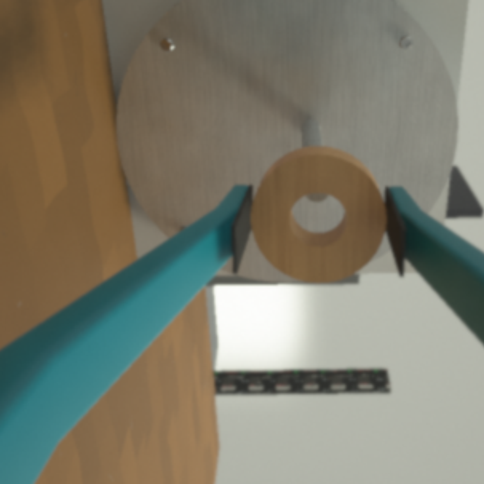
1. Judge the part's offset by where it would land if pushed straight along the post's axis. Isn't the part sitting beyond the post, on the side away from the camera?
Yes

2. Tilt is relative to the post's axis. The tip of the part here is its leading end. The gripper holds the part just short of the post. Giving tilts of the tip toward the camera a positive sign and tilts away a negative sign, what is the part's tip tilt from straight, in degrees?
-11°

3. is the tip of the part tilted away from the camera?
yes

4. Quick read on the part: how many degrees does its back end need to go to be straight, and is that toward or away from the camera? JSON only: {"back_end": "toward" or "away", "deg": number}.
{"back_end": "away", "deg": 11}
